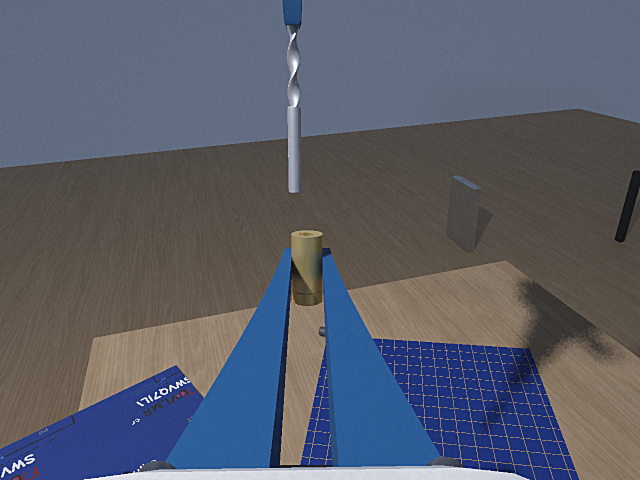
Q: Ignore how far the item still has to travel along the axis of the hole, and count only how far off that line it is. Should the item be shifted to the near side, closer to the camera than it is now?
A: Yes
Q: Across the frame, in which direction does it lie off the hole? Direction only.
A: left
